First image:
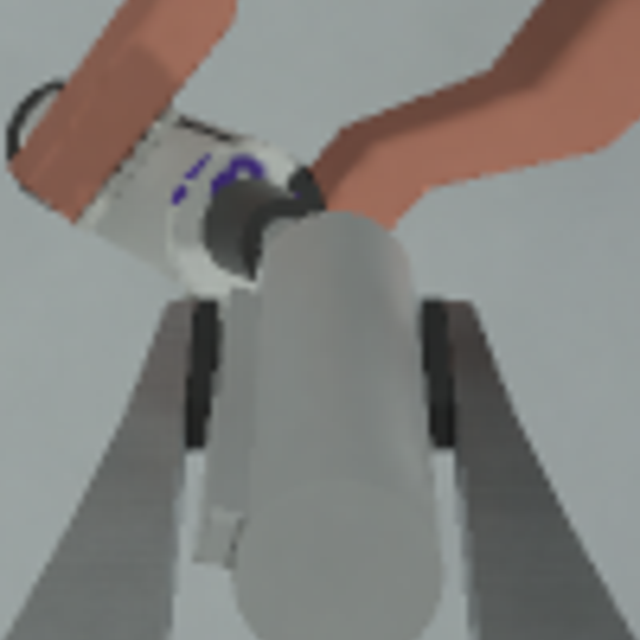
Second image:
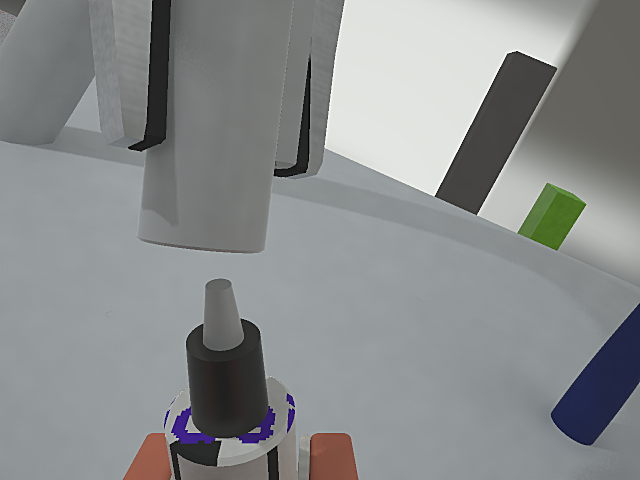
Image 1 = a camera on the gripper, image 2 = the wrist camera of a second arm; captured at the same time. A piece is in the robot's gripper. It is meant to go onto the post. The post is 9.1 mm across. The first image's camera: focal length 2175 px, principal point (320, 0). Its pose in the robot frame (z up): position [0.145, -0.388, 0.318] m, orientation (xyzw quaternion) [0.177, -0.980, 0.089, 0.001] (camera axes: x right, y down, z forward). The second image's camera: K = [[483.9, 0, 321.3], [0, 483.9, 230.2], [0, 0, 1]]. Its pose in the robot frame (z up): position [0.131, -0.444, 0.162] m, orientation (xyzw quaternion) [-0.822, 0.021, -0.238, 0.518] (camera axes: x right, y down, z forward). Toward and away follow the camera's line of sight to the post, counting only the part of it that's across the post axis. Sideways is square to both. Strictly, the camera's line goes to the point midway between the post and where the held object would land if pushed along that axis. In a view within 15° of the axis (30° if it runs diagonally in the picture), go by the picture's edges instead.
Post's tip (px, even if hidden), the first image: (312, 255)
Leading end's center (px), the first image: (335, 284)
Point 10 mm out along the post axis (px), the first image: (354, 275)
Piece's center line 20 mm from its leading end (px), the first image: (336, 389)
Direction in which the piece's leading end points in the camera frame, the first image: [0.00, -0.26, 0.97]
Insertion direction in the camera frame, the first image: [-0.34, -0.04, 0.94]
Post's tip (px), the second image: (218, 284)
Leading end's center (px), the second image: (202, 245)
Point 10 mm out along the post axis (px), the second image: (209, 195)
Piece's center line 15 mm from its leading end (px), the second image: (218, 102)
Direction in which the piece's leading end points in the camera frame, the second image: [-0.12, 0.99, 0.02]
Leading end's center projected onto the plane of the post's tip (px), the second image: (206, 280)
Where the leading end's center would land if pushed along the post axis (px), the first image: (318, 276)
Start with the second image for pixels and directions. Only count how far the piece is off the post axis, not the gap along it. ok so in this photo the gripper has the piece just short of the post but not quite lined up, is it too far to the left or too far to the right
too far to the left
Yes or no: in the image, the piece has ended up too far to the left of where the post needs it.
Yes
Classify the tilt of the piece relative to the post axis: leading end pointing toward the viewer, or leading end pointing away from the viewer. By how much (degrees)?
Toward, 20 degrees
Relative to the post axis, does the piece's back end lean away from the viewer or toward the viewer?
Away
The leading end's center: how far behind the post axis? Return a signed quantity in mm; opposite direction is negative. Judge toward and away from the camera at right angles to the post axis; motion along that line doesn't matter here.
1
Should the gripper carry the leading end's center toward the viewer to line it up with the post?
Yes
